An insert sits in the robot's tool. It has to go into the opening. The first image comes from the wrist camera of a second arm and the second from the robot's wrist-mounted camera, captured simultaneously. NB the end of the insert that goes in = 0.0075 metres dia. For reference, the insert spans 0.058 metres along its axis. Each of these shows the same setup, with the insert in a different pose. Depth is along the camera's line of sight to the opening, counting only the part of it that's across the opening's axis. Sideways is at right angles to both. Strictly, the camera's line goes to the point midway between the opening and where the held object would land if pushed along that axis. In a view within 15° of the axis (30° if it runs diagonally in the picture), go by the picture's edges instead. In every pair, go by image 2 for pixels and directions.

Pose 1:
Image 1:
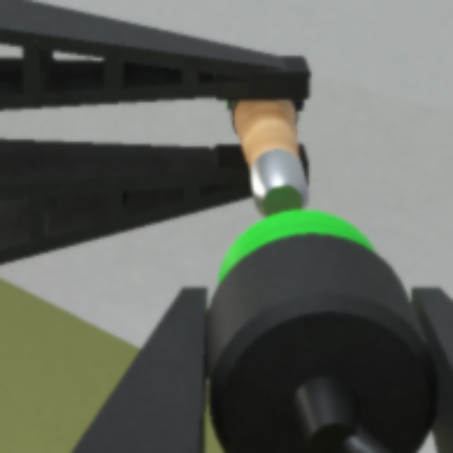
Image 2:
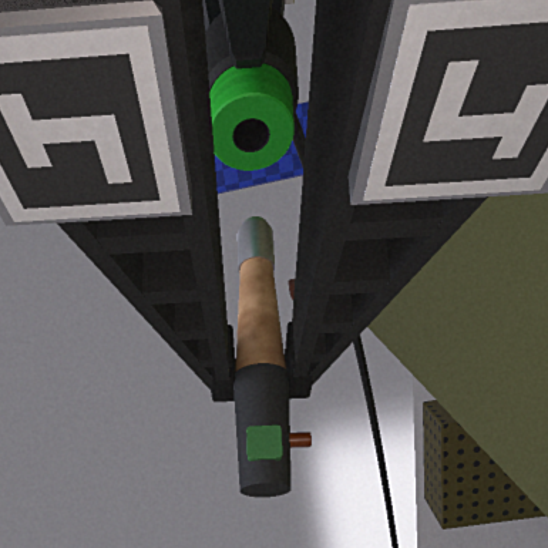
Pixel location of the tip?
(254, 226)
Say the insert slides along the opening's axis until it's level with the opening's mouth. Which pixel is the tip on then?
(251, 135)
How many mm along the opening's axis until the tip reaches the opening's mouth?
23.5 mm

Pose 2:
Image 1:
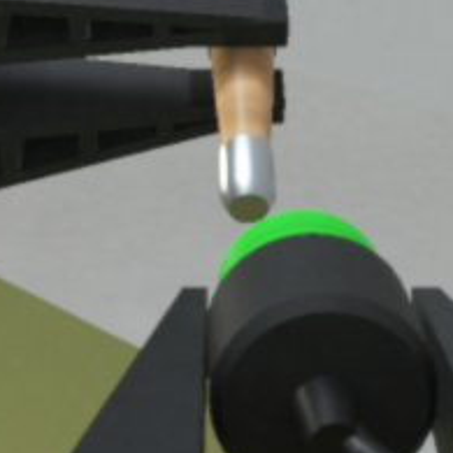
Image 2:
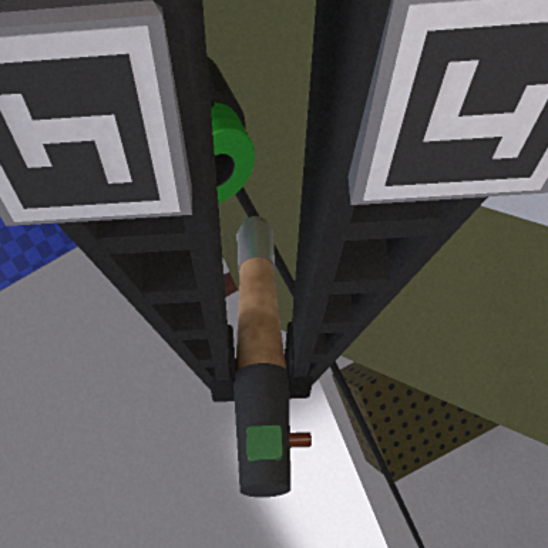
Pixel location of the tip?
(254, 226)
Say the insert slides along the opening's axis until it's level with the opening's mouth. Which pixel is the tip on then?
(215, 152)
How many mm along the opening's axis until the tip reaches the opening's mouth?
21.5 mm
